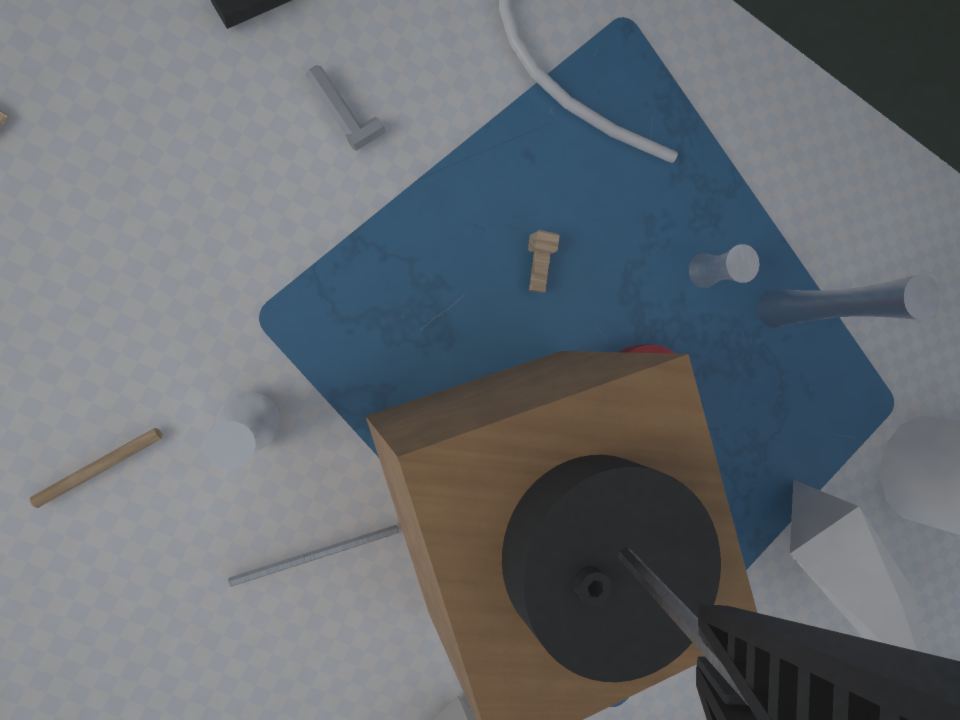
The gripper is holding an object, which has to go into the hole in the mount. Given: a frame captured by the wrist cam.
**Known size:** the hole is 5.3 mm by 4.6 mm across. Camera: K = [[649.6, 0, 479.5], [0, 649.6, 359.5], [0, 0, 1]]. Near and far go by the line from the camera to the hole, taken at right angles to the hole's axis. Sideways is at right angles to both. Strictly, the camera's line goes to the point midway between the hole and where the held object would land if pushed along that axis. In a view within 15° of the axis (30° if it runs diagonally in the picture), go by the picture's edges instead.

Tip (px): (625, 554)
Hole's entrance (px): (596, 589)
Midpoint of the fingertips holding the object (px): (711, 645)
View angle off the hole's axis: 32°
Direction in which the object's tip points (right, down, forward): [-0.08, -0.02, 1.00]
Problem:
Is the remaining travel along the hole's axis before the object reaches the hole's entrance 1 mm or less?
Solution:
No
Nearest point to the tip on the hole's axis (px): (601, 593)
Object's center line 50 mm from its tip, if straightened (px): (735, 627)
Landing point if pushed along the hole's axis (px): (619, 550)
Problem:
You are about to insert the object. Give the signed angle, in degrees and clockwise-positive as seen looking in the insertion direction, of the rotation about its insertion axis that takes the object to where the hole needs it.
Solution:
-20°
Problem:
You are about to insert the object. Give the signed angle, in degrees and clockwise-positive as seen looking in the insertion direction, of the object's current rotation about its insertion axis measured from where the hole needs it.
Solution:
+20°
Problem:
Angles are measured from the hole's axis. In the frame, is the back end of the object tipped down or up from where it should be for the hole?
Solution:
down
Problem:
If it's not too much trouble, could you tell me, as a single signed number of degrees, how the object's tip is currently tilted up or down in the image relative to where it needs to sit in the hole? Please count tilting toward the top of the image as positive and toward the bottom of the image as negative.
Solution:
+6°
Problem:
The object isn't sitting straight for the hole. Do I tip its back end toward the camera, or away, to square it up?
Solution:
Away
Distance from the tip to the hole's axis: 13.0 mm
